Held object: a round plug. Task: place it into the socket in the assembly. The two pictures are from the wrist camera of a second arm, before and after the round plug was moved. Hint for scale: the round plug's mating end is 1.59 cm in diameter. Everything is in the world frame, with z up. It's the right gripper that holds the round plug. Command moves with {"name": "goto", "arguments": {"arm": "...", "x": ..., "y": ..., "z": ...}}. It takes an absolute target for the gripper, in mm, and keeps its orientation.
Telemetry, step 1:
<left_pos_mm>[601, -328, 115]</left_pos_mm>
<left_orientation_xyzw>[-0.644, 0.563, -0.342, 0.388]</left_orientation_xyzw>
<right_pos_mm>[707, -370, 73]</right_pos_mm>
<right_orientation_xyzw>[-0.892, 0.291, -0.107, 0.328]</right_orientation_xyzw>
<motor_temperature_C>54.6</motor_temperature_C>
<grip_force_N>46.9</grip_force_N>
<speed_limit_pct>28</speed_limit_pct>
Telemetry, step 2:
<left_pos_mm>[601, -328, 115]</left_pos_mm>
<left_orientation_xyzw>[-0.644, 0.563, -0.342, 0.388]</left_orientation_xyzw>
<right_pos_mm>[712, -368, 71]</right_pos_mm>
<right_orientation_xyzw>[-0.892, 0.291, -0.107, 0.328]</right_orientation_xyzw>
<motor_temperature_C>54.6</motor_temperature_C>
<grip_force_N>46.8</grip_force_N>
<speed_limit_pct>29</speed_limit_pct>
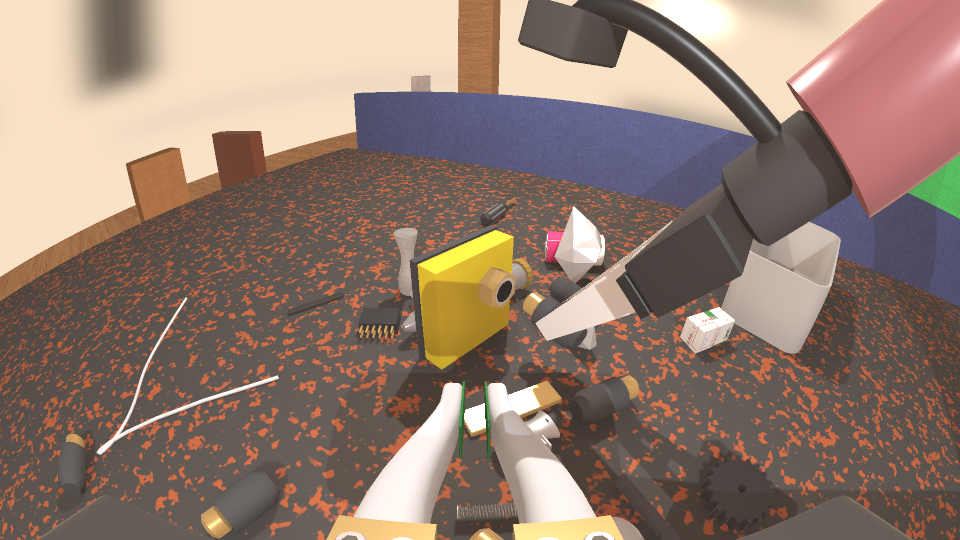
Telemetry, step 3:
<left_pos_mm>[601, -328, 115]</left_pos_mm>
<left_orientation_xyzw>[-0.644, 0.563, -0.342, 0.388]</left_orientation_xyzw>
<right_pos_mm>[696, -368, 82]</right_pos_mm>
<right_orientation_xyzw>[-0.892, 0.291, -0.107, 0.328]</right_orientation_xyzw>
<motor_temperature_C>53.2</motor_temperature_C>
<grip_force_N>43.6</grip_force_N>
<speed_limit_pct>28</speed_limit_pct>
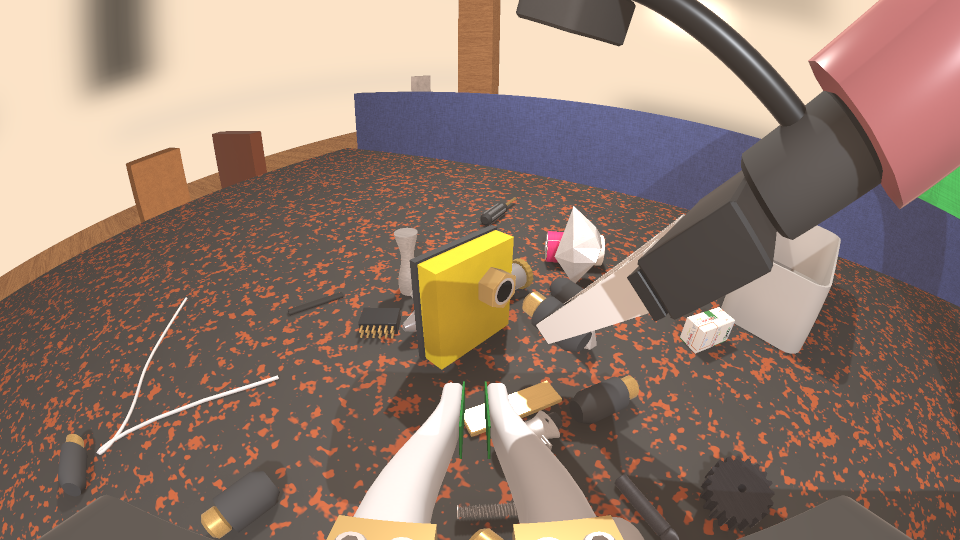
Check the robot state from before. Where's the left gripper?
[601, -328, 115]
